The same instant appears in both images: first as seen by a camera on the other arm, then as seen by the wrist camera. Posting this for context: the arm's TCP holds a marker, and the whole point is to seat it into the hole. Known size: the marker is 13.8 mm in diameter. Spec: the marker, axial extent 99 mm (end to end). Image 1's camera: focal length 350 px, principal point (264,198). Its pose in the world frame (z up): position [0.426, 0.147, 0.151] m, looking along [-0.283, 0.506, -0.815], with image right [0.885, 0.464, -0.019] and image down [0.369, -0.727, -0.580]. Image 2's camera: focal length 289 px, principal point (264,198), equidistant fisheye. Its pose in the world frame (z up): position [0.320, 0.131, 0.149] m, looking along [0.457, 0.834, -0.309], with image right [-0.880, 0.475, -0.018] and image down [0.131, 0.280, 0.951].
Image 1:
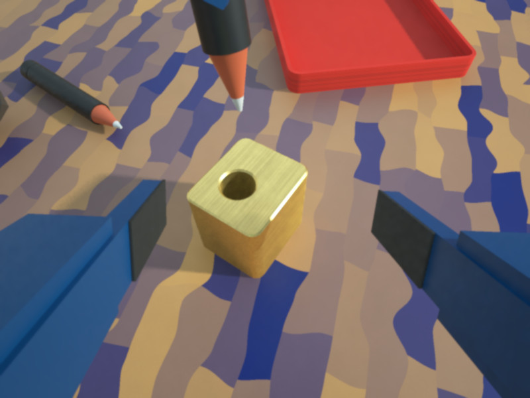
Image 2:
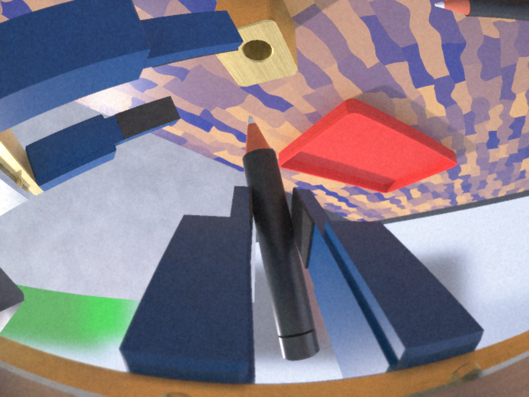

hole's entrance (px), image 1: (237,184)
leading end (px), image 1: (240,110)
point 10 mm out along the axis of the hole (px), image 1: (235,168)
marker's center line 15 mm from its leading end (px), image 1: (230,63)
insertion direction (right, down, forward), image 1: [0.02, 0.58, 0.81]
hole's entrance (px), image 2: (257,51)
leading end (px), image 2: (250,116)
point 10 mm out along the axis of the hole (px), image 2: (256,65)
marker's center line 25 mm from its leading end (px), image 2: (261,167)
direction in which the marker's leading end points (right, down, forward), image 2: [-0.20, -0.94, 0.29]
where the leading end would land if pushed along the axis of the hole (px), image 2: (253,56)
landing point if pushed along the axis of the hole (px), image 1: (247,183)

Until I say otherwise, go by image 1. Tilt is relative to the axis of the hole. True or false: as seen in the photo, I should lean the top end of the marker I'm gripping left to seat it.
False

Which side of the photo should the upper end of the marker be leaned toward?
The right.

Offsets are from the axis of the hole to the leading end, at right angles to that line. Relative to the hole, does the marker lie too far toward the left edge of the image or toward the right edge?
It lies too far toward the right edge.

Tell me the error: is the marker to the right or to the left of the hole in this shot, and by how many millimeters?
To the right, 3.8 millimeters

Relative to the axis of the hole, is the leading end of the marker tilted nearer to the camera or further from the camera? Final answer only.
nearer
